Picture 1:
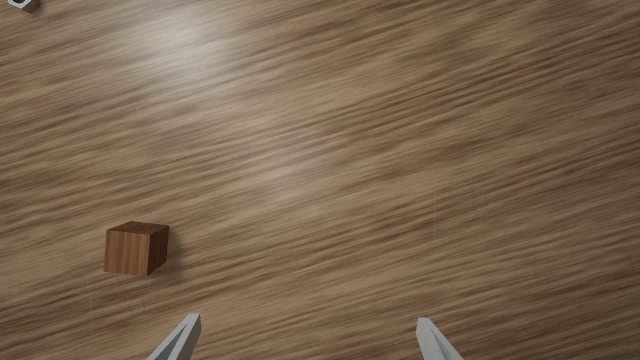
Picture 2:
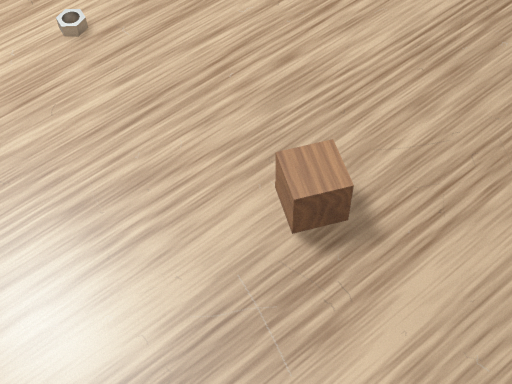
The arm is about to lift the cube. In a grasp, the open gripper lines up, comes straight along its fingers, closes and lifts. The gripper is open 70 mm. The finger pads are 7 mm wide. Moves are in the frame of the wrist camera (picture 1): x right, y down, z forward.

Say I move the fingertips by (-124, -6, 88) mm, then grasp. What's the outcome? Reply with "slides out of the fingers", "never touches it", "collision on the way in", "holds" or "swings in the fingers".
holds

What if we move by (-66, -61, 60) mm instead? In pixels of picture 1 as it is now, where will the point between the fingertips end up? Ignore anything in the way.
(184, 152)

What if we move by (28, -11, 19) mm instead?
(383, 273)

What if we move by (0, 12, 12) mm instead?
(310, 343)

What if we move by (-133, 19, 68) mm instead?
(65, 302)

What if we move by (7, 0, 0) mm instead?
(330, 323)

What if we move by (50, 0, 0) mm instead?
(465, 323)

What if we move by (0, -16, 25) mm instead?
(311, 256)

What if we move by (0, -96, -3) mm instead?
(309, 23)
